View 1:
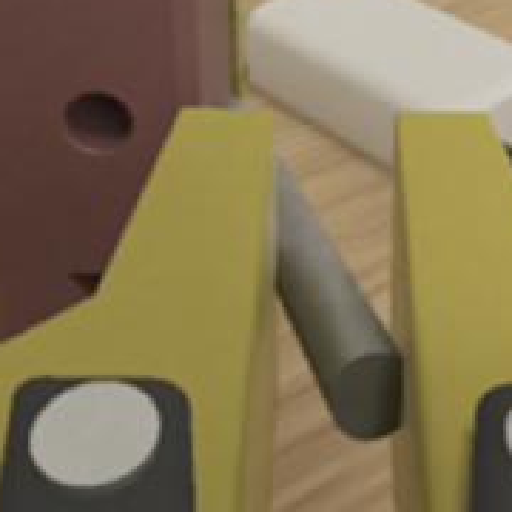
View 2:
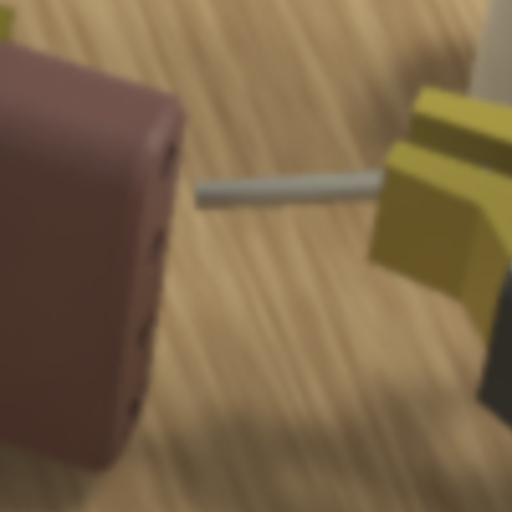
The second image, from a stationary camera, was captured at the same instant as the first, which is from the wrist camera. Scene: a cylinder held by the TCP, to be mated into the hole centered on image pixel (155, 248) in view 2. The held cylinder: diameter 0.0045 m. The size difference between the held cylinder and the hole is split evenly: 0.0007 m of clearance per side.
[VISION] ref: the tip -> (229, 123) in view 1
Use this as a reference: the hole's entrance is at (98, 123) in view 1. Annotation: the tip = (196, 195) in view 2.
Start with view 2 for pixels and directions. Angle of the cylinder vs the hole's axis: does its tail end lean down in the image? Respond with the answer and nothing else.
No

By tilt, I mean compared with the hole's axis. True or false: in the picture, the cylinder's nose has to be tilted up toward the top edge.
True

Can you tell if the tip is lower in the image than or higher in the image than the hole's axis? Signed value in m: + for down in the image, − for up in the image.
-0.0094

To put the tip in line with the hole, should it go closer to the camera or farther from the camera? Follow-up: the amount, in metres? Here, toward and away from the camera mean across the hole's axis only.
Closer, 0.0072 m

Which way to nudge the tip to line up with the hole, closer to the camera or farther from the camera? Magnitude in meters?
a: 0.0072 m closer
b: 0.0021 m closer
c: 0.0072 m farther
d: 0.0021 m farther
a
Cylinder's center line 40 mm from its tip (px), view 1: (352, 358)
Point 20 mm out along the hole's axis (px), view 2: (282, 291)
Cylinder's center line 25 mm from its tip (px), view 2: (362, 186)
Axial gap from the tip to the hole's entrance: 0.0018 m
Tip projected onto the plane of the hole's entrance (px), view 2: (184, 191)
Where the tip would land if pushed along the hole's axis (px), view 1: (231, 111)

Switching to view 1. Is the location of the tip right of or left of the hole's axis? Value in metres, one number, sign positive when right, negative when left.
0.0110

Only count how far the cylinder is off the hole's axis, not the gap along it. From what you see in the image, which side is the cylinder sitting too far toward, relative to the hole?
The right

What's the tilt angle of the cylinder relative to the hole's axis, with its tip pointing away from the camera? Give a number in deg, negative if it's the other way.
19
